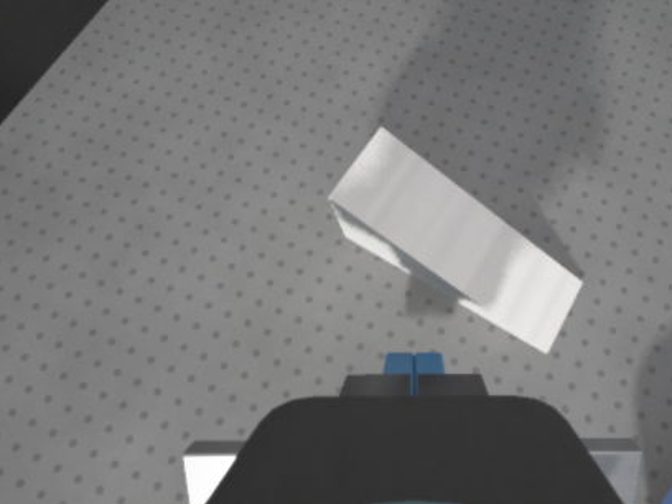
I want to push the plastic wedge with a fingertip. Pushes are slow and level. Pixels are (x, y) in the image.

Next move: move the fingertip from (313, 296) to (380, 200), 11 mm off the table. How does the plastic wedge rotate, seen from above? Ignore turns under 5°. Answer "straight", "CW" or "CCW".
CW
